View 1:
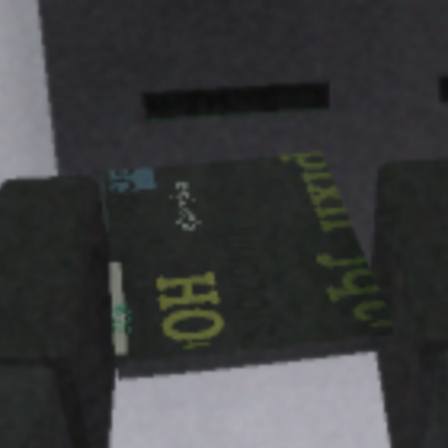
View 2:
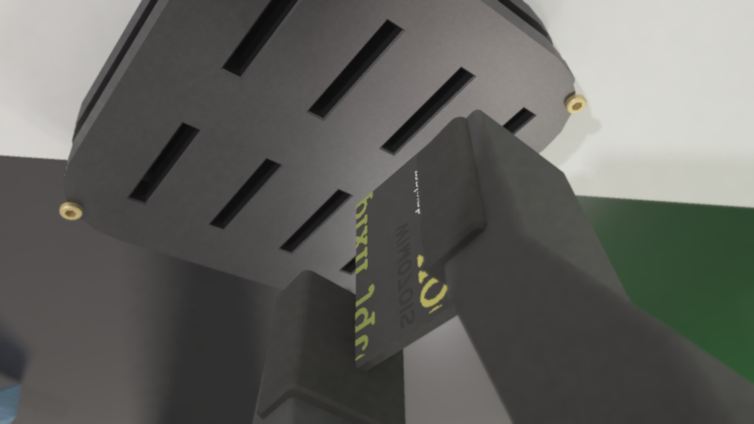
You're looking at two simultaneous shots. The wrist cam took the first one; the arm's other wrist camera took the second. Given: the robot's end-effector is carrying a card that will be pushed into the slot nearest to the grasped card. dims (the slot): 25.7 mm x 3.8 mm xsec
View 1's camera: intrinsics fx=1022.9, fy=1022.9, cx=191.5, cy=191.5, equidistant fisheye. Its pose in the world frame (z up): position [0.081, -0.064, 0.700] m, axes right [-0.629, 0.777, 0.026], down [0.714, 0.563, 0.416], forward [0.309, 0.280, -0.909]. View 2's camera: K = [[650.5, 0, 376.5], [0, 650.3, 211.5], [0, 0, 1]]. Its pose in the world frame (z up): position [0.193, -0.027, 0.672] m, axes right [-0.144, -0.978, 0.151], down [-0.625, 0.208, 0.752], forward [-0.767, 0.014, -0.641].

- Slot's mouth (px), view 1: (237, 101)
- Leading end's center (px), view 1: (213, 169)
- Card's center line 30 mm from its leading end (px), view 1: (254, 343)
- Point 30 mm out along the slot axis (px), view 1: (255, 192)
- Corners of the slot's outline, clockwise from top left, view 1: (143, 94), (329, 83), (330, 109), (145, 120)
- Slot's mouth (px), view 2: (353, 73)
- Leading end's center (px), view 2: (405, 169)
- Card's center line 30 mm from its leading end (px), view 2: (415, 323)
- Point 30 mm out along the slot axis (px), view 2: (376, 183)
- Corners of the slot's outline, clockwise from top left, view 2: (387, 21), (402, 31), (323, 119), (308, 112)
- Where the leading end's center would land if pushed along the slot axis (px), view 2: (378, 63)
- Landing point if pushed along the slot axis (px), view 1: (203, 84)

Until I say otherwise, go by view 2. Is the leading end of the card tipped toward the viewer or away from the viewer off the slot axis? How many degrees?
Away, 2.7°

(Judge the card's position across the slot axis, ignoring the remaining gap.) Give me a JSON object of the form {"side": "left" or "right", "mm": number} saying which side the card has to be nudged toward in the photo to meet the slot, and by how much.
{"side": "left", "mm": 5.2}

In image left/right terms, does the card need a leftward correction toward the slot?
Yes

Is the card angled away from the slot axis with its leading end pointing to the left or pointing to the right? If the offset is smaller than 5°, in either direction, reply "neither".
Right

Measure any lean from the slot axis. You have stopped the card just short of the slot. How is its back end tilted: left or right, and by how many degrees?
Left, 7.4°

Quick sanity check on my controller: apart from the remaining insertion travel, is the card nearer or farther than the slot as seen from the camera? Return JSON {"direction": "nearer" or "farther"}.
{"direction": "nearer"}

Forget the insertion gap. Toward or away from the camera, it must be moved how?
Away from the camera

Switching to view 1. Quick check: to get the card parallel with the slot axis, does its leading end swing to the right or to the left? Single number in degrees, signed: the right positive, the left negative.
3.2

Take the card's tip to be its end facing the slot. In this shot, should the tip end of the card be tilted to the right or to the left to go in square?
It should be tilted to the right.

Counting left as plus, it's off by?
4.2 mm

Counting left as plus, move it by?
-4.2 mm
